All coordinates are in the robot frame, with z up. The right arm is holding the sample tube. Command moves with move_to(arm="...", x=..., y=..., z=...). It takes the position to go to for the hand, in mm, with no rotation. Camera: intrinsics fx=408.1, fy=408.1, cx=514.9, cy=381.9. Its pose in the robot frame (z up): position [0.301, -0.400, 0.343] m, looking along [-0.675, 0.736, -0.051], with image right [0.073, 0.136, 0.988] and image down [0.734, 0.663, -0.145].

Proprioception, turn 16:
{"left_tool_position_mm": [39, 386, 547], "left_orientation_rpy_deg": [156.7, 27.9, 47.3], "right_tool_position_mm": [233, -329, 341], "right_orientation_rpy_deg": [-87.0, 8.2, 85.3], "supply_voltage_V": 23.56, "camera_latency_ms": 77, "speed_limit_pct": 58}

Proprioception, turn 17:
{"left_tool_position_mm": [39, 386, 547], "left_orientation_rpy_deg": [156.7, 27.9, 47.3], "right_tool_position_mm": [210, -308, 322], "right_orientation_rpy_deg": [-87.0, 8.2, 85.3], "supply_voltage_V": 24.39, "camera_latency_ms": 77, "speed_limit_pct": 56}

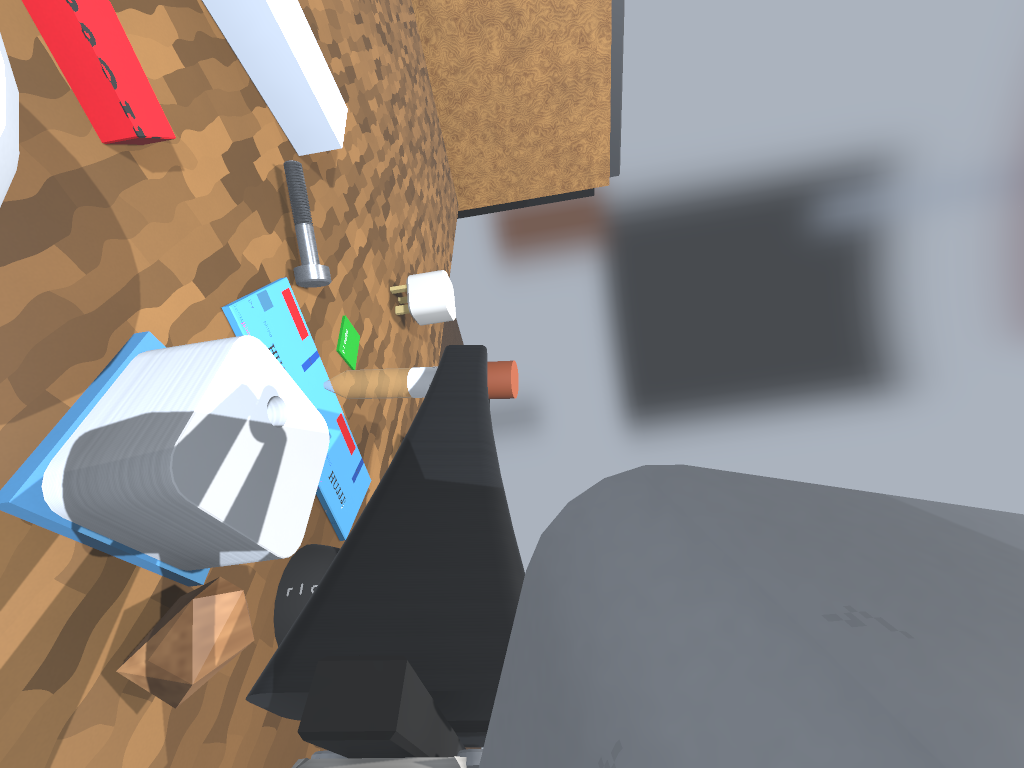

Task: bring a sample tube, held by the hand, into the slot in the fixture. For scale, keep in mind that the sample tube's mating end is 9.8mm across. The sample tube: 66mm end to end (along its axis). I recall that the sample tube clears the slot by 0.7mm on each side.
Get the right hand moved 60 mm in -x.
move_to(arm="right", x=150, y=-308, z=322)

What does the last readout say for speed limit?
56%

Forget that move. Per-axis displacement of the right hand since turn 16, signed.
[-23, 21, -19]
